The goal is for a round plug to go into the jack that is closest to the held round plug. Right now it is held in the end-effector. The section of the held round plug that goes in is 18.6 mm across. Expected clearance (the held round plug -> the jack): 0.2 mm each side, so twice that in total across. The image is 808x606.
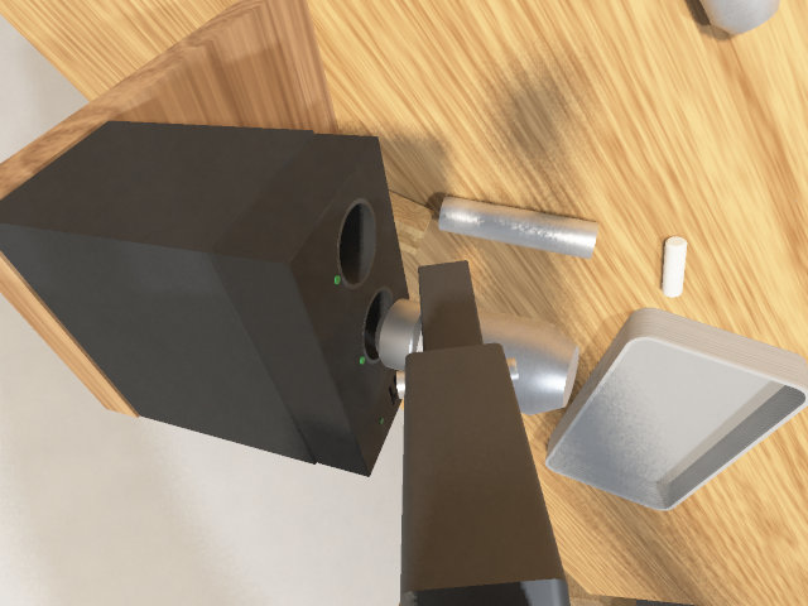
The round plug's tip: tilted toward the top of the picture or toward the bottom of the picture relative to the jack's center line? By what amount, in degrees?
3.6° up
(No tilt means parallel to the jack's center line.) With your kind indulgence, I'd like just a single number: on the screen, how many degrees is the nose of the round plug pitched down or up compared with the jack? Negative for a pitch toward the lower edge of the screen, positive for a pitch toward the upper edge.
+3.6°
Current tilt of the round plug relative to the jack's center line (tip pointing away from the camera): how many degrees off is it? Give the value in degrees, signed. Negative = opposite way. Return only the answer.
5.3
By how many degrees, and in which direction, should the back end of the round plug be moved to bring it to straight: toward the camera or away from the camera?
5.3°, away from the camera
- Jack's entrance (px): (379, 325)
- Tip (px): (387, 330)
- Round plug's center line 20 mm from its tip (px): (457, 348)
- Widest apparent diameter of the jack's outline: 71 px
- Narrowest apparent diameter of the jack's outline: 26 px
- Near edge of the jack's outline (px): (365, 322)
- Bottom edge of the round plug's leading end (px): (382, 354)
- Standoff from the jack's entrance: 3.0 mm
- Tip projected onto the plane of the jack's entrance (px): (377, 328)
